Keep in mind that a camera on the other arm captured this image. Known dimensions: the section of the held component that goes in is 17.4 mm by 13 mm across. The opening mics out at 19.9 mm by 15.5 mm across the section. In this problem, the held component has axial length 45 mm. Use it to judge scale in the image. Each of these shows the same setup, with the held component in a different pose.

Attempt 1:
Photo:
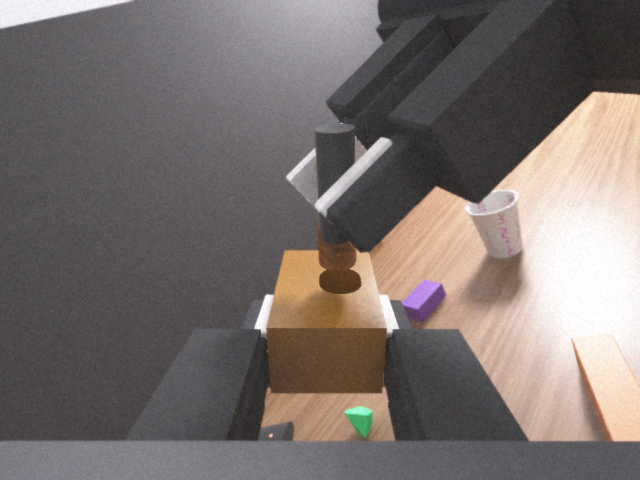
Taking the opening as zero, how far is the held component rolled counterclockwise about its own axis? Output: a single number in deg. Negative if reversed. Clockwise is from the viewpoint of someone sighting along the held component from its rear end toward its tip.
-5

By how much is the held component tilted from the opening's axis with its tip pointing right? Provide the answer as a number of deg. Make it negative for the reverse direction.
2

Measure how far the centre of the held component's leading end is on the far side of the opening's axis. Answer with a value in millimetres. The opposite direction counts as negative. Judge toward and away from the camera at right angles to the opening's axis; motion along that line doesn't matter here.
-2.8

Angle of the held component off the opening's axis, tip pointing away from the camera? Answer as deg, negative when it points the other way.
-1

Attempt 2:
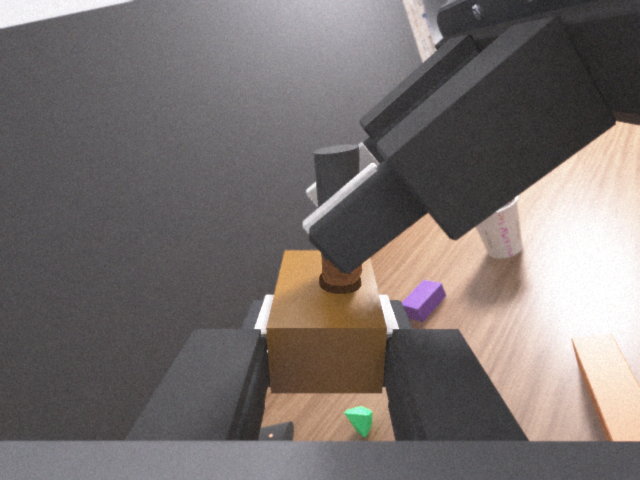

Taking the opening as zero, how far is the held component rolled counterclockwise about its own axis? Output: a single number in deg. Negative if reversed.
-19

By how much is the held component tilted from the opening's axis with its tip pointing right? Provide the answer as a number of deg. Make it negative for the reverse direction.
3

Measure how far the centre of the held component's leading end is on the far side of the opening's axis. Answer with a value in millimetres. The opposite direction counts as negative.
-1.6

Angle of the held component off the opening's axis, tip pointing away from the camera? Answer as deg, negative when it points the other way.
-4

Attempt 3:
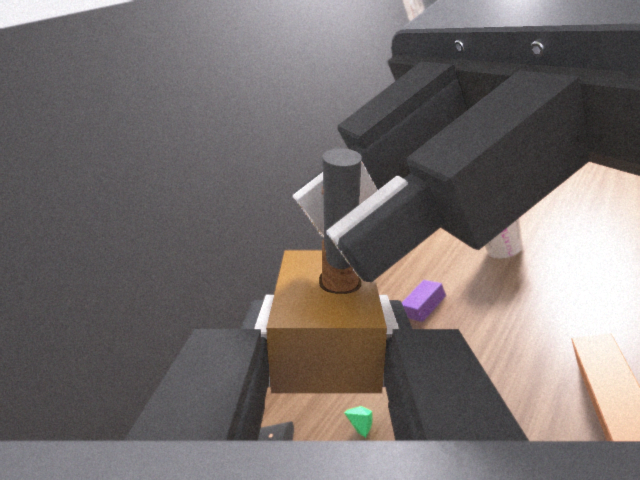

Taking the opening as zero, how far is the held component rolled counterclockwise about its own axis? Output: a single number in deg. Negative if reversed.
0

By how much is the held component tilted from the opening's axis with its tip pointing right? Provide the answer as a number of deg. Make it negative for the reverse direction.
0

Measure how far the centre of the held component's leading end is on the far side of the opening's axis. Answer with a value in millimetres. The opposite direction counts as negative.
-1.0

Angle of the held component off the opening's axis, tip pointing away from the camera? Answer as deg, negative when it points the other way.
0

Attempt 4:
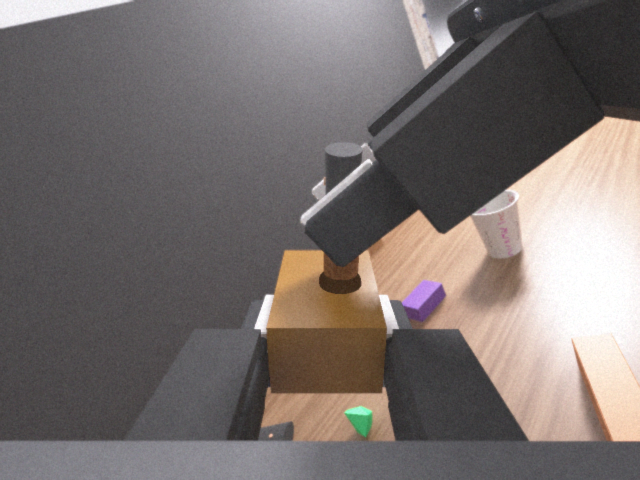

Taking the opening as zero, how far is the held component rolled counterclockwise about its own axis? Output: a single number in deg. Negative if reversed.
-3

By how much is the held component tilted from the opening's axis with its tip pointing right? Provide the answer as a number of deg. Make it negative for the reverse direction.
0

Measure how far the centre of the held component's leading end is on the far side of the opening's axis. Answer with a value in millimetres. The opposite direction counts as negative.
4.7

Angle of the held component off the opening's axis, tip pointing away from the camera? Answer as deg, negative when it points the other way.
0

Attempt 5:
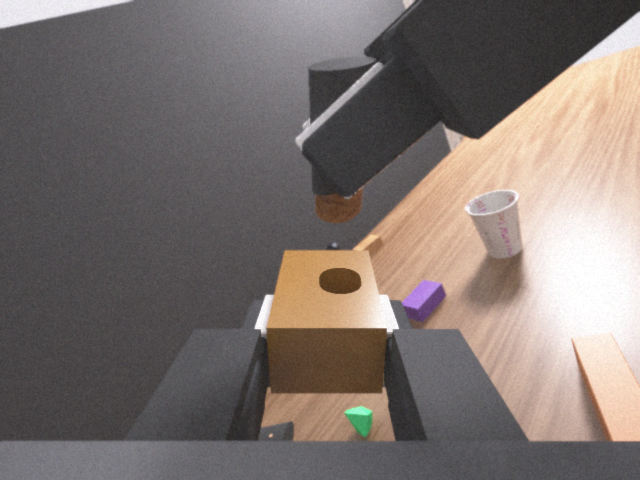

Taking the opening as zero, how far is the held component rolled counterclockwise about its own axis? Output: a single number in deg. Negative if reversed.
-32

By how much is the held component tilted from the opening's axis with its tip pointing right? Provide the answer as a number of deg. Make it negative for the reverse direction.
-1

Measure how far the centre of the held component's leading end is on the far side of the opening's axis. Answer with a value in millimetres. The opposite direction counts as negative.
-3.6

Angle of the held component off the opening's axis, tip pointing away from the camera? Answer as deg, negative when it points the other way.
10

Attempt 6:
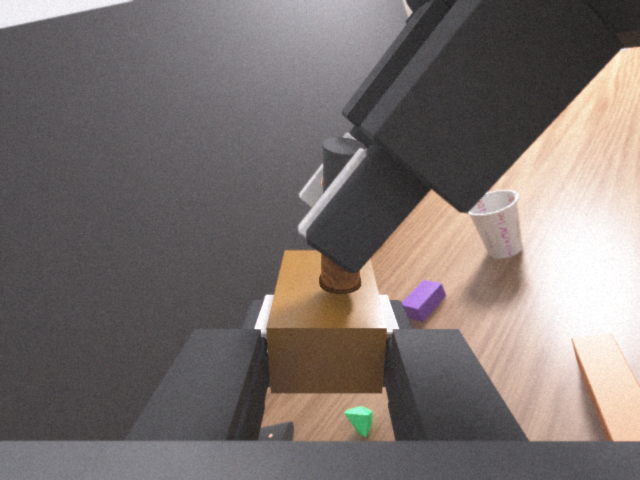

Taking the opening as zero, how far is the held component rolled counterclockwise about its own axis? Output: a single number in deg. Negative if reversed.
3

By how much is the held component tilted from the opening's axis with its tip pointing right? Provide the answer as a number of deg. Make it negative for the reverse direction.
-1

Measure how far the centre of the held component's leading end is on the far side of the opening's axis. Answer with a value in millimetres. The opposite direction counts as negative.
-7.3

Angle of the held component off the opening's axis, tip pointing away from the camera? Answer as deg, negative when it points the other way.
1

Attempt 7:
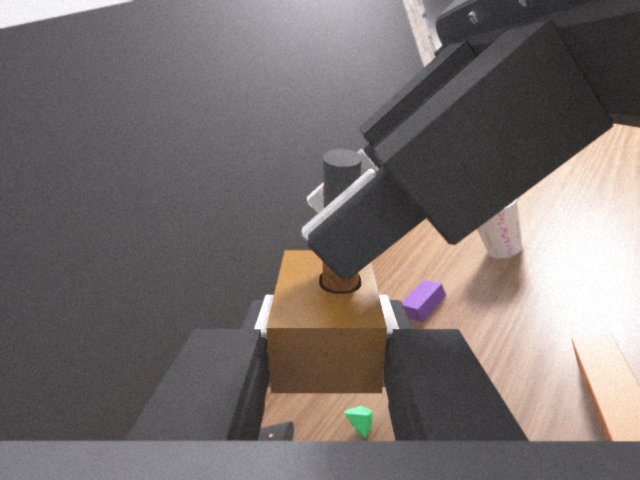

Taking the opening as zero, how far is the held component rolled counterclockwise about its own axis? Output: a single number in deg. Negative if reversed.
0

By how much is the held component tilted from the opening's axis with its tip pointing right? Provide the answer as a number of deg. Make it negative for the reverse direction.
0

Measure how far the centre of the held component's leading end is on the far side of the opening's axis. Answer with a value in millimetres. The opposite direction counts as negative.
0.0

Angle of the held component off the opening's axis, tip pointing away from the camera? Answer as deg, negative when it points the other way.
0

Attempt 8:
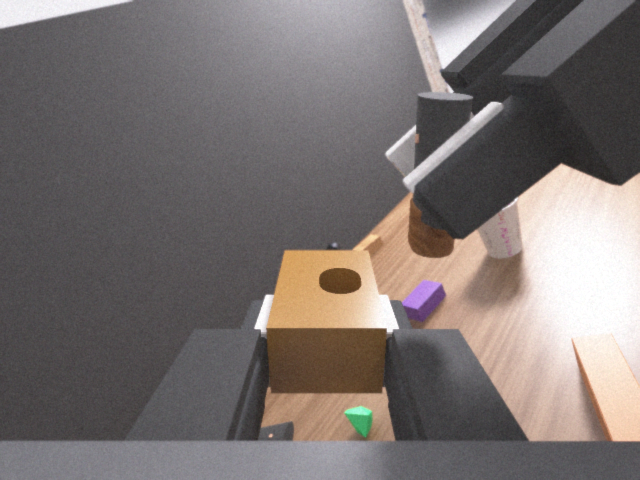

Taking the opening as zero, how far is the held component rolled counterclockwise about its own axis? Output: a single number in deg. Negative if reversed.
0

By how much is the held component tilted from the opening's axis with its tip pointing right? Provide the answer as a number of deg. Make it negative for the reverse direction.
1

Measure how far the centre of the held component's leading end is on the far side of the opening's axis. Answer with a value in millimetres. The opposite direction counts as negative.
-8.2

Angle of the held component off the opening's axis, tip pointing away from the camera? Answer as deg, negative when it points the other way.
2
